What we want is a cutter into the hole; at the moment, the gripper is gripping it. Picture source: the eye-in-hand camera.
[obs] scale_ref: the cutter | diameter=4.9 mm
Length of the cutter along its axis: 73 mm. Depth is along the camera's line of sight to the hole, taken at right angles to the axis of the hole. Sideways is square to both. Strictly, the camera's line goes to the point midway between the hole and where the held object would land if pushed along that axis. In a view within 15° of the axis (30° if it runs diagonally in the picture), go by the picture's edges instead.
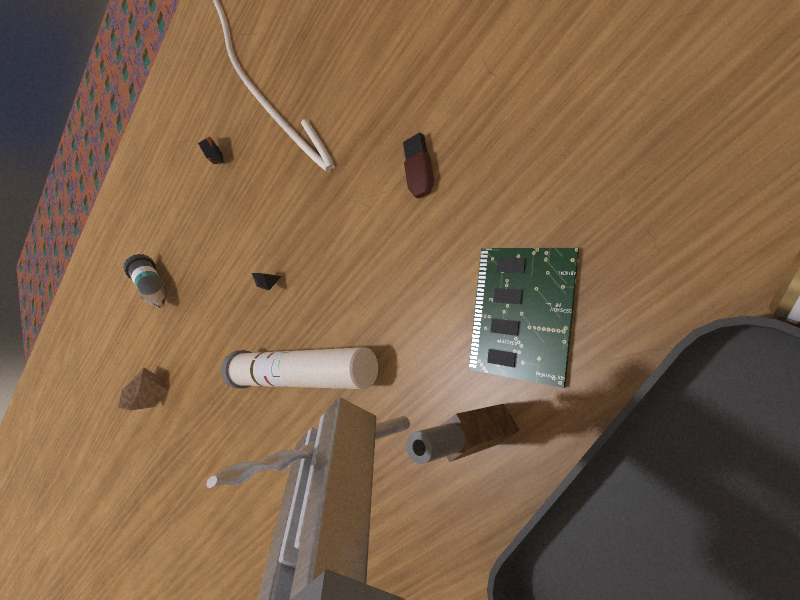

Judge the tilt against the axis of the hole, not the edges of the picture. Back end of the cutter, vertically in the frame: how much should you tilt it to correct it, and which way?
3°, up
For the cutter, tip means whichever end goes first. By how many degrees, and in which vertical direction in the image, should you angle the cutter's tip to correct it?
3° down
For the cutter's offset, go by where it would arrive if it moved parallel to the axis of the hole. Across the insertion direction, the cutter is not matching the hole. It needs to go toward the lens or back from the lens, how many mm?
Toward the lens, 3.3 mm.
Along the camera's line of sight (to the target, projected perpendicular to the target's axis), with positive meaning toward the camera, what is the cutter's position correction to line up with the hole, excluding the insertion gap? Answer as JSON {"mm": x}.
{"mm": 3.3}
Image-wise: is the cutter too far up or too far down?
Too far up
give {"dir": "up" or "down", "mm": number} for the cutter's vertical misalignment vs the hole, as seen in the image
{"dir": "up", "mm": 9.3}
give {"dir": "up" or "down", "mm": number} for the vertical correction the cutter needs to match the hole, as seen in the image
{"dir": "down", "mm": 9.3}
